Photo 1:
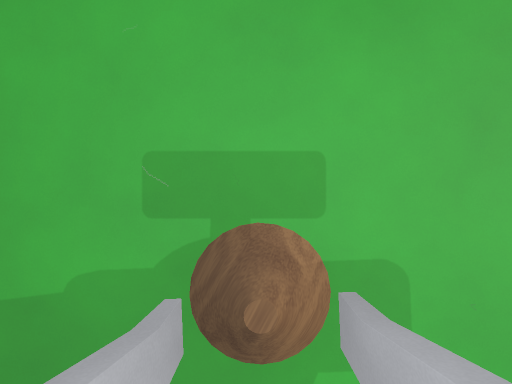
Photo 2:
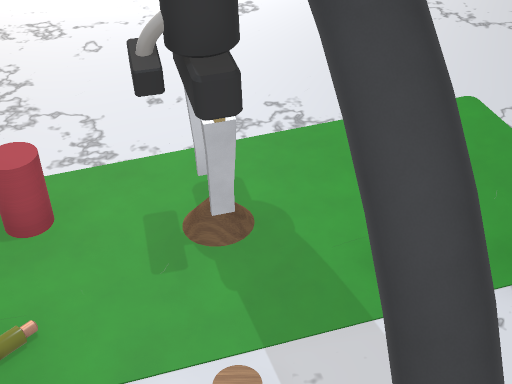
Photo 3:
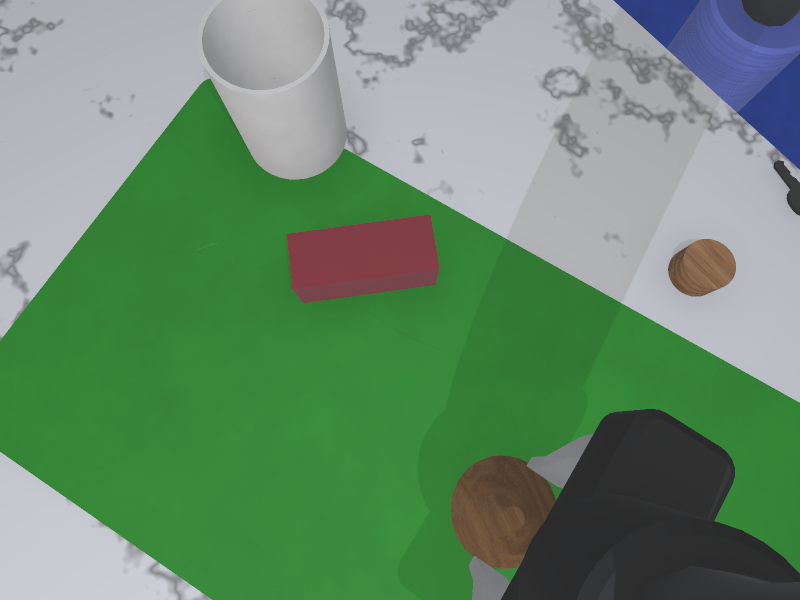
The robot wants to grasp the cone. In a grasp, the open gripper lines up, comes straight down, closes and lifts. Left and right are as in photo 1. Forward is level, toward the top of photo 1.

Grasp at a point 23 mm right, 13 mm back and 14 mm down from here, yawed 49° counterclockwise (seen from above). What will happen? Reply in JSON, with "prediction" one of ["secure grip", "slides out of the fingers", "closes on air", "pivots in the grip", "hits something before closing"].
{"prediction": "closes on air"}
